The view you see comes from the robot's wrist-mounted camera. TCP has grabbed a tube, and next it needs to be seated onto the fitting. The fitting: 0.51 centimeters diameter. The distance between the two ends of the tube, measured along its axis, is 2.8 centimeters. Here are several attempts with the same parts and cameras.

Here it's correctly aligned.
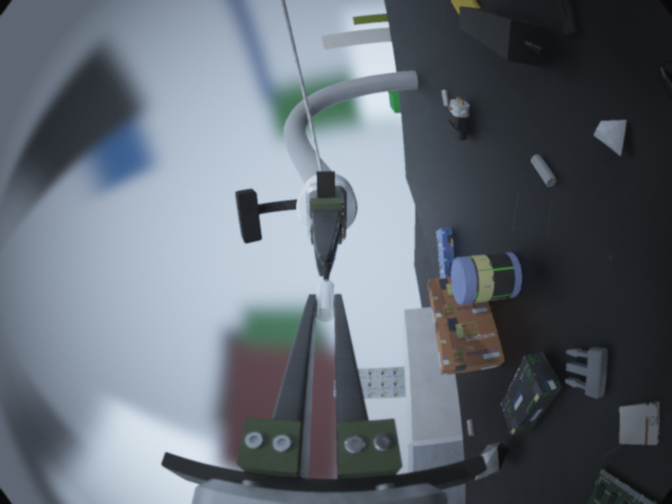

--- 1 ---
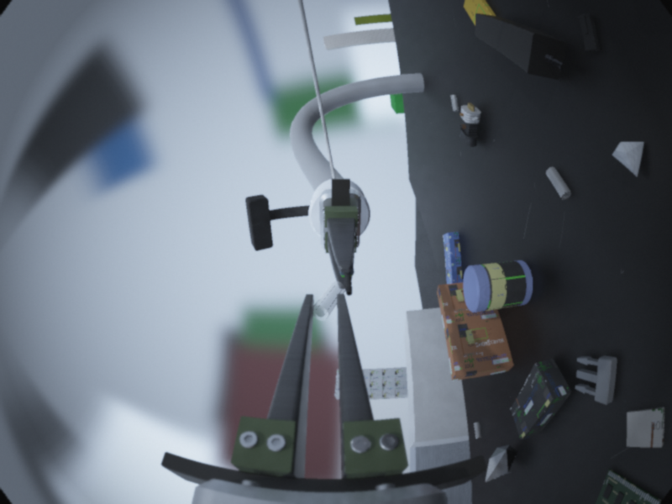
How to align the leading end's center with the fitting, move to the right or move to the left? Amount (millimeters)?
Right, 7.0 mm

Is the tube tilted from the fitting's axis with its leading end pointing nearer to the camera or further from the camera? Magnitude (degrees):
Further, 6°

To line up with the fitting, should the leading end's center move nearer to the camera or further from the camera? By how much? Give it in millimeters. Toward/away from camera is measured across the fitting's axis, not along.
Further, 6.1 mm

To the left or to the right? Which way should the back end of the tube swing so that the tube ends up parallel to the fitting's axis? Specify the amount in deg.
Right, 21°
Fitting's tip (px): [349, 293]

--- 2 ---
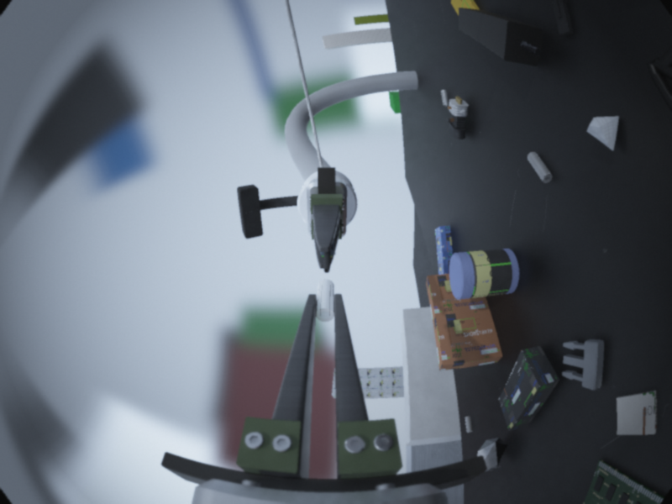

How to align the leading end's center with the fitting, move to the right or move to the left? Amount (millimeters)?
Right, 0.1 mm

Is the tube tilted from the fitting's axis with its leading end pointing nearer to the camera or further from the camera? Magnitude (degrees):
0°

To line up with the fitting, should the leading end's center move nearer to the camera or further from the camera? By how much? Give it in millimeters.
Nearer, 2.8 mm

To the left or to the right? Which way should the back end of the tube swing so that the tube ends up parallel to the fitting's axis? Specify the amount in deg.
0°
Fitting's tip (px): [326, 270]

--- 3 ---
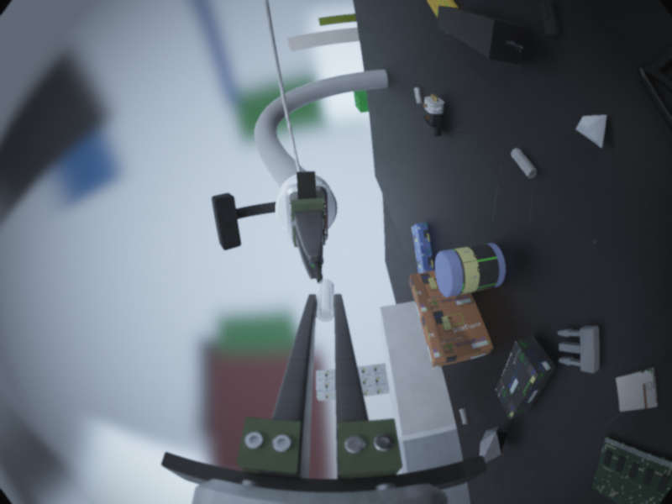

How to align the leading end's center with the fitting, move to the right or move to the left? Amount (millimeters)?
Left, 3.2 mm

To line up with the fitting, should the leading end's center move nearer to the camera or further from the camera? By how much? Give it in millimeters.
Nearer, 2.0 mm

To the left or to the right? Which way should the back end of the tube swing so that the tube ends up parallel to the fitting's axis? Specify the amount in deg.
Right, 8°
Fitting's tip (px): [320, 281]

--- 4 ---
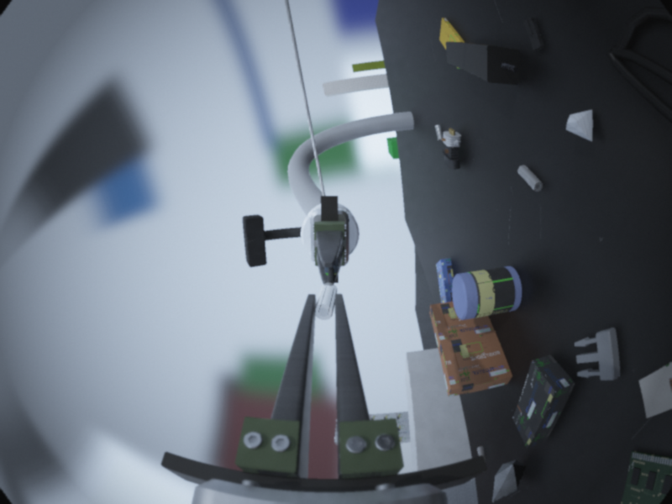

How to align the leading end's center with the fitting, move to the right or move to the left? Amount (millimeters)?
Right, 0.9 mm

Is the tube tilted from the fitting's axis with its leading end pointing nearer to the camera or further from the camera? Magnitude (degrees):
Nearer, 1°

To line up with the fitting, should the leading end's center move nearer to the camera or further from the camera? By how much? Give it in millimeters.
Further, 0.7 mm

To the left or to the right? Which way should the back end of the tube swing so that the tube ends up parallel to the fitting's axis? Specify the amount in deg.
Right, 6°
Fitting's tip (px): [331, 283]

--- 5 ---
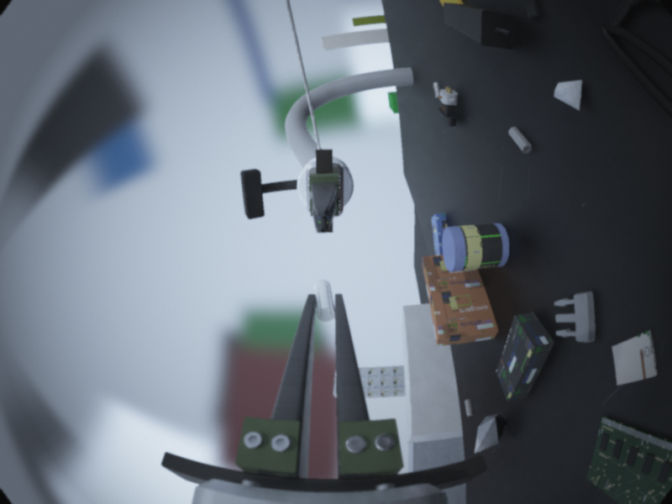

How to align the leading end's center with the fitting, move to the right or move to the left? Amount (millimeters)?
Left, 2.1 mm

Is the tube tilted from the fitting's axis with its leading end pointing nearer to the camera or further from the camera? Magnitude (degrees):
Further, 1°

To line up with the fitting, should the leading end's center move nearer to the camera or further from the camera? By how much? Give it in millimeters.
Nearer, 21.3 mm

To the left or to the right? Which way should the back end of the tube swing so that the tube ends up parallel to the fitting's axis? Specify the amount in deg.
Left, 6°
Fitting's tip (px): [323, 230]

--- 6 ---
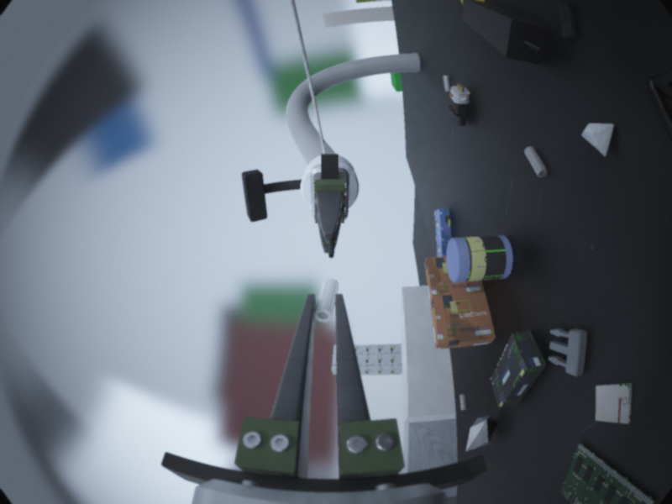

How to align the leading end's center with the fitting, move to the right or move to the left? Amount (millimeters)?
0.0 mm

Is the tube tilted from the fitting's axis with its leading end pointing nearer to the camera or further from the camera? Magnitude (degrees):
Further, 2°

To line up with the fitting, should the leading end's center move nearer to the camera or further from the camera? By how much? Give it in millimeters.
Nearer, 1.3 mm

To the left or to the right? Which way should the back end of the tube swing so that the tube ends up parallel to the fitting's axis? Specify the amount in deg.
Right, 9°
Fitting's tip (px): [331, 256]
